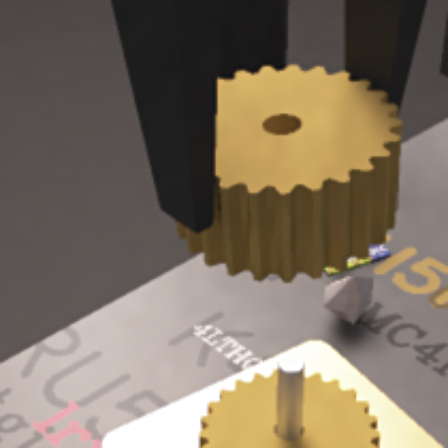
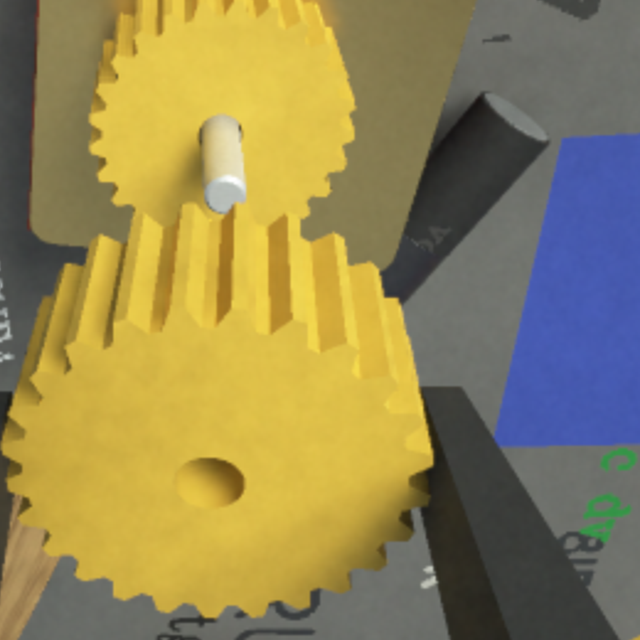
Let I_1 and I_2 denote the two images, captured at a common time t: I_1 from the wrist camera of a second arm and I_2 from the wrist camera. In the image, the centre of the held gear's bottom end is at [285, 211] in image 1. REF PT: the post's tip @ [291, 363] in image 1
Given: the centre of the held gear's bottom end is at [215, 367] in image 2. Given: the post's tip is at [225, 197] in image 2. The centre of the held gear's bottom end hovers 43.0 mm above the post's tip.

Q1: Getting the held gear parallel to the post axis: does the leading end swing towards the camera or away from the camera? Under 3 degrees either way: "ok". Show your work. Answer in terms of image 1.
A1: Leading end at [285, 211]
20 mm back along its center line: [282, 124]
If it were straight, that would be at [287, 122]
The difference has a component of 2.2 px towards the camera
At about 2.63 px/mm, that's 2.2 / 2.63 = 0.8 mm
Its rear end leans asin(0.8 / 20) = 2° that way, so its leading end points away from the camera
So: ok

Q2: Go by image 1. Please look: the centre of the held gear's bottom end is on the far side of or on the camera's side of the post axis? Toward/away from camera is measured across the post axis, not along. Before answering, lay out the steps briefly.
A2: Image 1: leading end at [285, 211], post at [291, 363]
Image 2: leading end at [215, 367], post at [225, 197]
Let g be the gap along the axis, d the offset away from image 1's camera, and s the offset to the right in image 1
s ≈ -2.3 mm
In image 1 it looks 30.7 mm out along the axis: 0.75 g + 0.67 d = 30.7
In image 2 it looks 20.1 mm out along the axis: 0.48 g - 0.56 d + 0.68 s = 20.1
Solving: g = 42.8 mm, d = -2.0 mm
So: camera's side

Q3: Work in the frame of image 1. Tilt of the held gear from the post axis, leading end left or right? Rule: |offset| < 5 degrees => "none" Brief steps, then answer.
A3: Leading end at [285, 211]
20 mm back along its center line: [282, 124]
If it were straight, that would be at [287, 122]
The difference has a component of 5.0 px left
At about 5.27 px/mm, that's 5.0 / 5.27 = 0.9 mm
Its rear end leans asin(0.9 / 20) = 3° that way, so its leading end points right
So: none

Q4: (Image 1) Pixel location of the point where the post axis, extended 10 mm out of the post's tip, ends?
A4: [292, 330]

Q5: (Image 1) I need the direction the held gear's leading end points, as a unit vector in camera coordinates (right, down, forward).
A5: [0.07, 0.71, 0.71]

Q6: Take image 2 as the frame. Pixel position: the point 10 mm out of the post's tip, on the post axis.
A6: [228, 230]

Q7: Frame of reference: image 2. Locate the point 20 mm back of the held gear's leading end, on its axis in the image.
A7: [209, 483]

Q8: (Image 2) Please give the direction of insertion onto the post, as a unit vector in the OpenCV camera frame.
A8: [0.08, -0.64, 0.77]

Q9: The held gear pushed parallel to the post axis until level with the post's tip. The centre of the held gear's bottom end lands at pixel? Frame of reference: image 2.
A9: [205, 196]

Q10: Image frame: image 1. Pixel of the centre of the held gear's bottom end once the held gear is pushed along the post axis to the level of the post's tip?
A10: [281, 368]

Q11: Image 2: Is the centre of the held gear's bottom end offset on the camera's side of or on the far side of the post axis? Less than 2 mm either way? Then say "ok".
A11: ok

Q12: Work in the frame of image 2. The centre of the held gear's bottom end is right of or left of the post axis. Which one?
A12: left

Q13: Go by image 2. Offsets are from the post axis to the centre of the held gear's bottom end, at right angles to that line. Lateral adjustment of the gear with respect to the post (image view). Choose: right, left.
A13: Right
